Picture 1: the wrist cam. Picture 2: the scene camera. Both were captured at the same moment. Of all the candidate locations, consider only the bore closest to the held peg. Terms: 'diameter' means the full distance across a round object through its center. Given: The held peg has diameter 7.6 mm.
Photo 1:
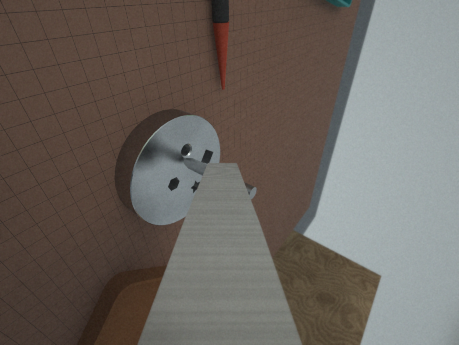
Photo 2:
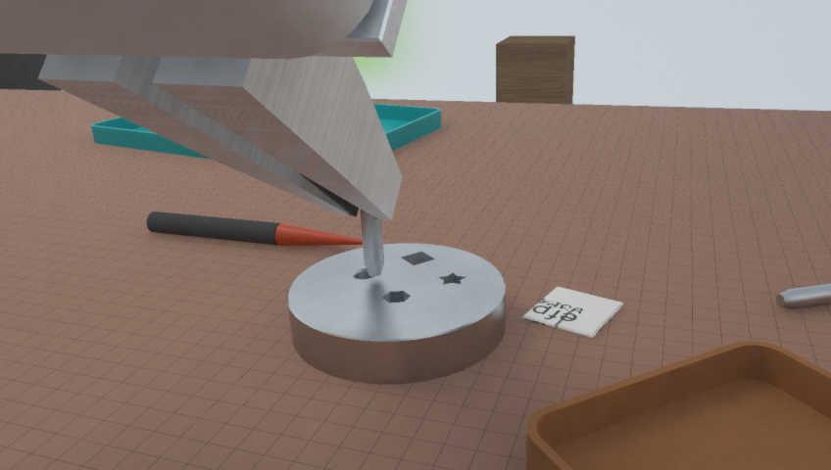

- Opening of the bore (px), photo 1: (186, 150)
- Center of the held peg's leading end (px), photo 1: (186, 161)
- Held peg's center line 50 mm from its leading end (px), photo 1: (247, 190)
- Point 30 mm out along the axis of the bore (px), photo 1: (221, 166)
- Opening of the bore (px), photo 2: (364, 273)
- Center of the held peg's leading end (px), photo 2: (375, 273)
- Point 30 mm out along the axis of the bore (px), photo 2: (358, 199)
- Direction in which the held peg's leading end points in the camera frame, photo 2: [0.04, 0.93, 0.37]
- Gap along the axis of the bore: 2.2 mm
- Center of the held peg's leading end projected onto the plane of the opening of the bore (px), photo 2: (375, 279)
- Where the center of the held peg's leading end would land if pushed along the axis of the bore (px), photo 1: (184, 160)
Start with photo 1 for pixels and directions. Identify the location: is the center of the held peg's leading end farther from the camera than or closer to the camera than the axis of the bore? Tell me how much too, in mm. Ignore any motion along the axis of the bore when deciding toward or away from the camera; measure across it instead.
Farther, 1.8 mm
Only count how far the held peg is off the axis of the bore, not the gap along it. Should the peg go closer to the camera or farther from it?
Closer
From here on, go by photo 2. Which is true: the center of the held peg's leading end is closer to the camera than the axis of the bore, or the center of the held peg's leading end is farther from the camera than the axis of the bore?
Closer
